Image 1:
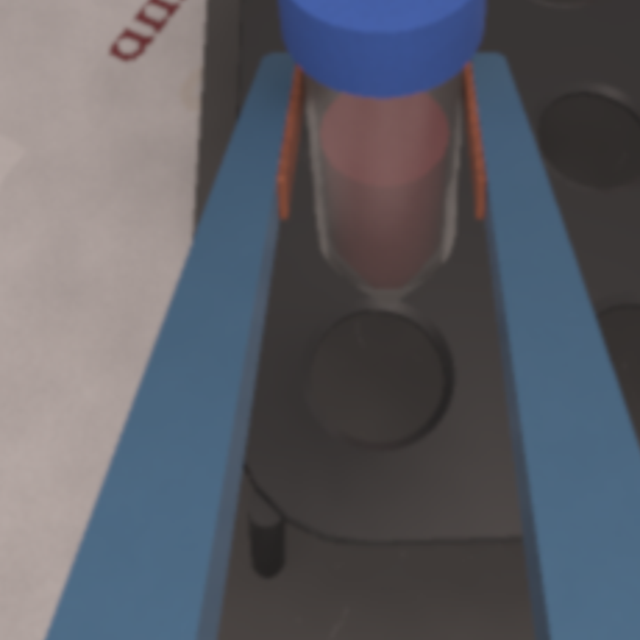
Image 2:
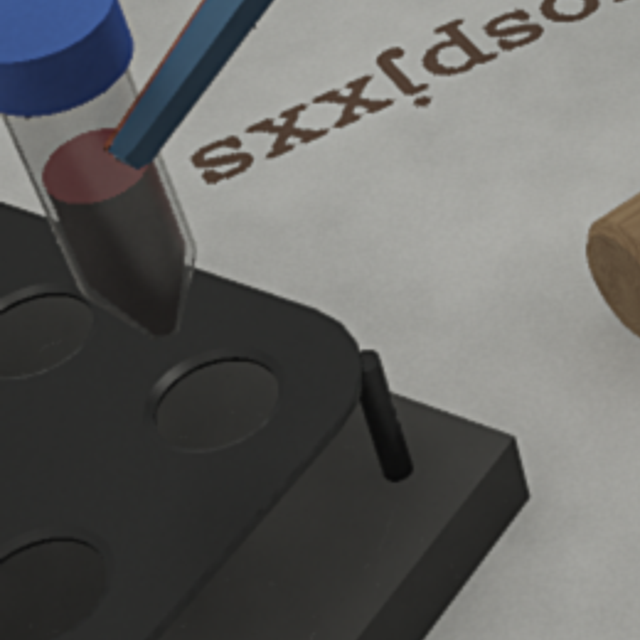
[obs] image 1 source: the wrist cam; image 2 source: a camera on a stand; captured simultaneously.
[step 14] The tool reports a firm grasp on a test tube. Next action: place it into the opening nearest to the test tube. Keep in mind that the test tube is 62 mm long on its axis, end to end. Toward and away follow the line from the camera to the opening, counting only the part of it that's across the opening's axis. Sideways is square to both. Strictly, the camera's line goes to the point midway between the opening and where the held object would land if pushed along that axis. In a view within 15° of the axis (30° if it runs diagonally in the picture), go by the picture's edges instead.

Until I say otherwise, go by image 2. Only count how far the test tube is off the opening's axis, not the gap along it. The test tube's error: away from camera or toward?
Toward the camera.
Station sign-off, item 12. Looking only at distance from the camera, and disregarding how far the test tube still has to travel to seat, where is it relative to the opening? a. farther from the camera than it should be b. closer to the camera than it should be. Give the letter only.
b
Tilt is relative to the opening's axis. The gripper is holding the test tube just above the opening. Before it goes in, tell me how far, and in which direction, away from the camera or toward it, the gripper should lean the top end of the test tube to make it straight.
6 degrees, away from the camera
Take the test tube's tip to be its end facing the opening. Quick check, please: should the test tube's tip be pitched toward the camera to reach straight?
Yes
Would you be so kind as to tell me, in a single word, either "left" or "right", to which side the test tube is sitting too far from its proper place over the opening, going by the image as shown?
left
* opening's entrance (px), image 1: (377, 371)
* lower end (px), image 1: (387, 289)
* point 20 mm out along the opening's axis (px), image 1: (388, 308)
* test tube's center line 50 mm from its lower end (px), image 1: (382, 36)
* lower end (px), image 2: (164, 330)
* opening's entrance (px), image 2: (215, 398)
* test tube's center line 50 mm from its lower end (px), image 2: (60, 78)
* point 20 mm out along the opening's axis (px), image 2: (178, 304)
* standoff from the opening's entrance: 17.9 mm
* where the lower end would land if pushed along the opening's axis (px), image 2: (198, 414)
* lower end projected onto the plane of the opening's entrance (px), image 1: (378, 345)
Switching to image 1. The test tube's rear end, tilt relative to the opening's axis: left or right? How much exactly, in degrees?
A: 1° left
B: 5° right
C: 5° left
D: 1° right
C
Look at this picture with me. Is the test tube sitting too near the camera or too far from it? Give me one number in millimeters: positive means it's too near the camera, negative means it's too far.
-3.6 mm
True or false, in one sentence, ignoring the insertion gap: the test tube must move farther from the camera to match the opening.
False, it must not move farther from the camera.
